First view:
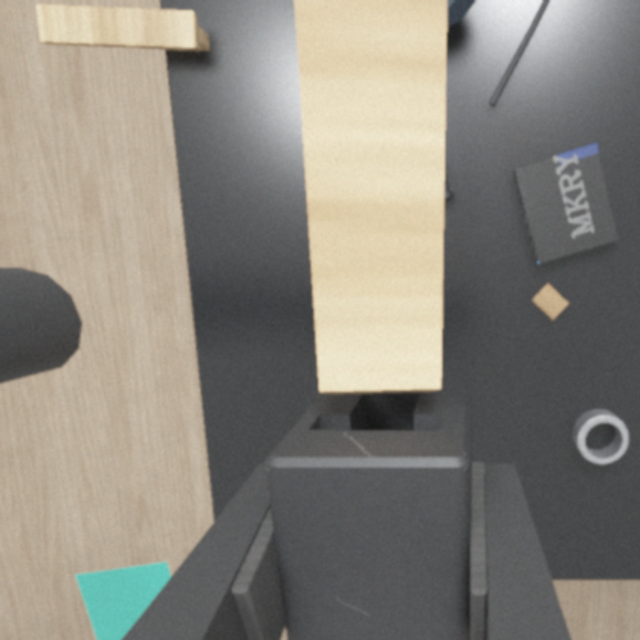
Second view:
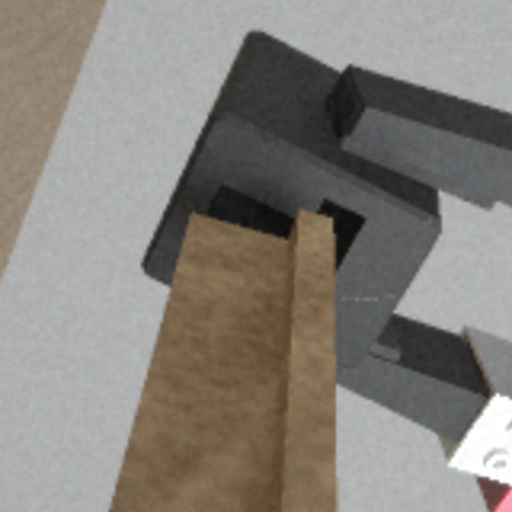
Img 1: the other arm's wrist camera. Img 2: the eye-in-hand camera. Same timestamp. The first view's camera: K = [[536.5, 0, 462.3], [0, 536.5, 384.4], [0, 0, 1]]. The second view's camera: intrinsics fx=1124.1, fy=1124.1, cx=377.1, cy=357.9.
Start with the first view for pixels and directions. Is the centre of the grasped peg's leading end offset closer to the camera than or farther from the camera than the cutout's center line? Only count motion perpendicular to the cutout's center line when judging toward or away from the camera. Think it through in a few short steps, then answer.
The first view: tip at (380, 375), cutout at (384, 407)
The second view: tip at (249, 257), cutout at (271, 245)
Let g be the gap along the axis, d the offset away from the first view's camera, and s the offset to the right in the first view
s ≈ -0.4 mm
In the first view it looks 5.7 mm out along the axis: 0.94 g + 0.33 d = 5.7
In the second view it looks -2.5 mm across the axis (right is positive): -1.0 d + 0.06 s = -2.5
Solving: g = 5.2 mm, d = 2.5 mm
Answer: farther
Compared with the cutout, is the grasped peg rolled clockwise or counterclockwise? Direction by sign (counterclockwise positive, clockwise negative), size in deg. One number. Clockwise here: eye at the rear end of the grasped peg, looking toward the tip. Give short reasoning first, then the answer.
Across its tip, its midline runs from (329, 376) to (430, 374)
Matched to the cutout, that would run from (331, 373) to (430, 376)
So it's rolled about 10° counterclockwise
Answer: 10
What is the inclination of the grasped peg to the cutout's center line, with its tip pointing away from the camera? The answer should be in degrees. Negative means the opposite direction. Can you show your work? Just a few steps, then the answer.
If it were straight, the grasped peg would be seen about 74° from end-on
It's seen about 71° from end-on
Its rear end leans 74 - 71 = 3° closer to the camera, so its tip points farther from the camera
Answer: 3
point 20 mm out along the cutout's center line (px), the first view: (378, 292)
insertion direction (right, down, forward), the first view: [0.01, 0.95, 0.30]
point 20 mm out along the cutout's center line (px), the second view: (256, 308)
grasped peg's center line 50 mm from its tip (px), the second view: (221, 456)
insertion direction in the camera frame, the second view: [0.01, -0.50, 0.87]
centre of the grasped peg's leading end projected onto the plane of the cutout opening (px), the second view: (253, 242)
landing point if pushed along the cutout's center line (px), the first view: (382, 403)
